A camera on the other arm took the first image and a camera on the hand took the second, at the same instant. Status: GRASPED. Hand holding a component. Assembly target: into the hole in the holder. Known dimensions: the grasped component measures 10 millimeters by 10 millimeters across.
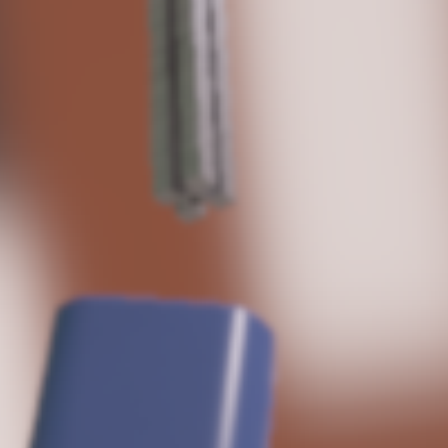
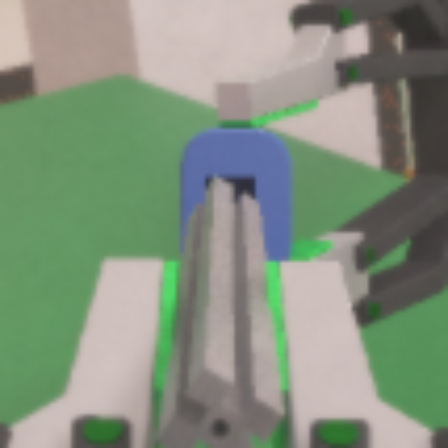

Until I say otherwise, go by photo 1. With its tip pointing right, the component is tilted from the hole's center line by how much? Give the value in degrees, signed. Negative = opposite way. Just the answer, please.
+8

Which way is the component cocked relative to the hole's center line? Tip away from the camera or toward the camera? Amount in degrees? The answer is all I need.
Toward, 1°

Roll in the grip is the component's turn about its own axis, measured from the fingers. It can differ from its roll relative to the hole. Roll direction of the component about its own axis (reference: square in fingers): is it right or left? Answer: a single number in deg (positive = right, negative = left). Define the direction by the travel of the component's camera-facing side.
-32

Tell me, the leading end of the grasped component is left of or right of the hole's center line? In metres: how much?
Right, 0.0002 m

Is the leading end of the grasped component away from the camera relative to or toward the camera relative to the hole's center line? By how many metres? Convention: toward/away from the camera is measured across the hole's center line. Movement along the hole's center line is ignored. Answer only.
Away, 0.0014 m

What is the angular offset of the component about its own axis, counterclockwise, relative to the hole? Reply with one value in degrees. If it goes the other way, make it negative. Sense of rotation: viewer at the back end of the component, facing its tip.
-32
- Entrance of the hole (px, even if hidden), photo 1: (172, 341)
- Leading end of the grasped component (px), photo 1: (194, 199)
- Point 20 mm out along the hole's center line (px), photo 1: (188, 232)
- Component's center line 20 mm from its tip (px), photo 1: (190, 105)
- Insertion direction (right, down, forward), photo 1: [-0.15, 0.83, -0.54]
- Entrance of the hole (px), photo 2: (230, 201)
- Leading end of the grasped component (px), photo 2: (223, 210)
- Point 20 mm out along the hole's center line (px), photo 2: (230, 208)
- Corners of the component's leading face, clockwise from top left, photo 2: (215, 175), (259, 202), (231, 245), (187, 218)
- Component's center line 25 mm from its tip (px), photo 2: (222, 242)
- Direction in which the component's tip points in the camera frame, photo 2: [0.02, -0.06, 1.00]
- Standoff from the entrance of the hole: 0.0273 m
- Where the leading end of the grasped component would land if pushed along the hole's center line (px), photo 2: (223, 201)
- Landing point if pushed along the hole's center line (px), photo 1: (173, 345)
